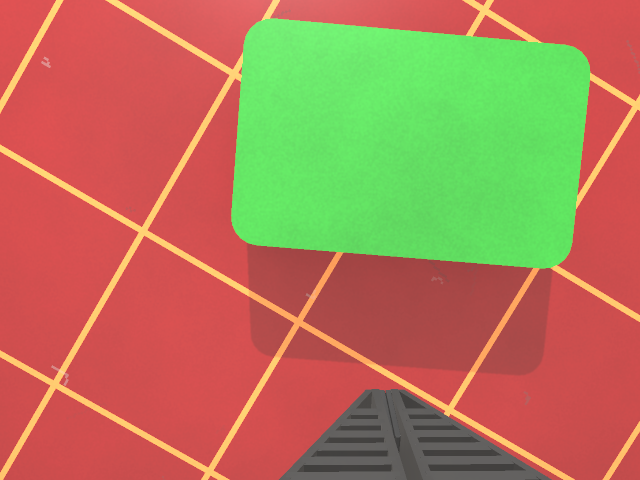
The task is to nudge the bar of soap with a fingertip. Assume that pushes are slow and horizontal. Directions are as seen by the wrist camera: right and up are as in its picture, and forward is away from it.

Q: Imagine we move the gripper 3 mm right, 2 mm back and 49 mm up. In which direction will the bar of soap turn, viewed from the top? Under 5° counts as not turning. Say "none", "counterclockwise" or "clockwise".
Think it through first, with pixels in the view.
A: The push goes from (383, 405) to (398, 212).
In the view, it goes mostly up.
The center of mass is at (400, 152). Projected to the push's height, it's at (406, 148).
The push's line passes through the center of mass.
Pushing up, through the center of mass, slides it with almost no turn.
Answer: none
